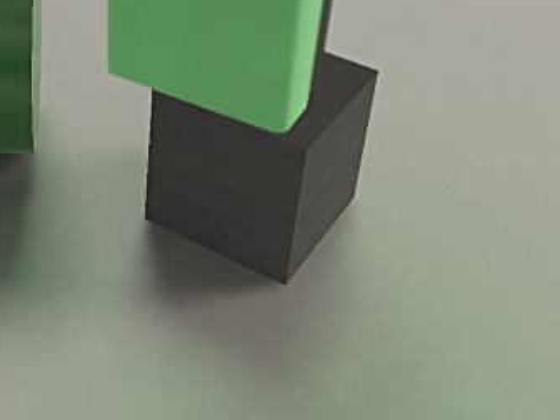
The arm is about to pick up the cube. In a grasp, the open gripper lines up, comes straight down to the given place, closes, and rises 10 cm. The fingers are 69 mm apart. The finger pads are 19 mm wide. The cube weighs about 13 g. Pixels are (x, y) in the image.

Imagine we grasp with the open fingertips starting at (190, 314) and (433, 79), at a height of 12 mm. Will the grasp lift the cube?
Yes
